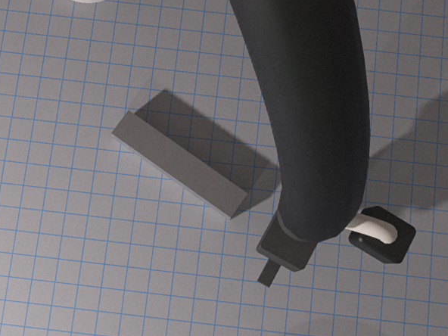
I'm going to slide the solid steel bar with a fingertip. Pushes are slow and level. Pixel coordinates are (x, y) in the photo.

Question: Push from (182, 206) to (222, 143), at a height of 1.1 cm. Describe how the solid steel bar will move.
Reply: It slides, and turns counterclockwise by about 50° (seen from above).
